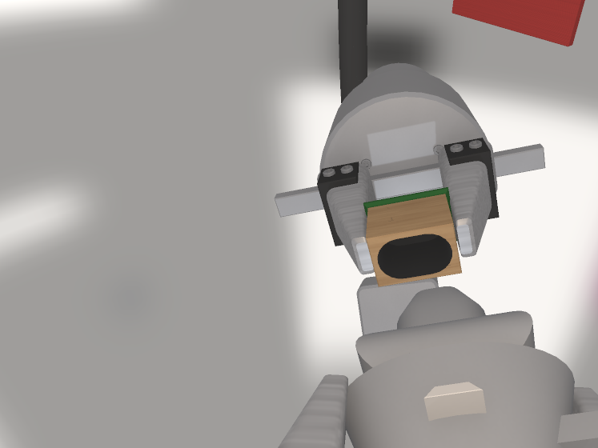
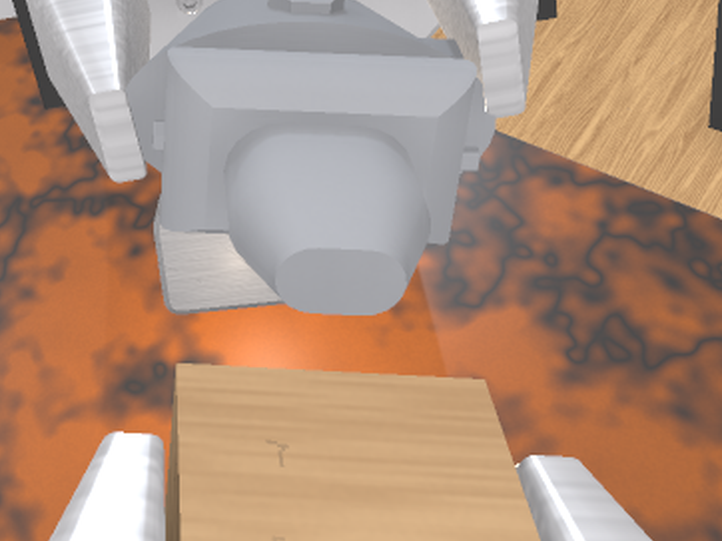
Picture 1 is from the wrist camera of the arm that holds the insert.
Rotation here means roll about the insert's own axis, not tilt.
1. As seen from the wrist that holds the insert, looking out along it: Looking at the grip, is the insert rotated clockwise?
No
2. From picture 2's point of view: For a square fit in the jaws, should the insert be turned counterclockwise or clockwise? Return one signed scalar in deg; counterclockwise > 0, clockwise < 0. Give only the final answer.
14
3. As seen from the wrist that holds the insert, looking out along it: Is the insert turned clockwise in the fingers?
No
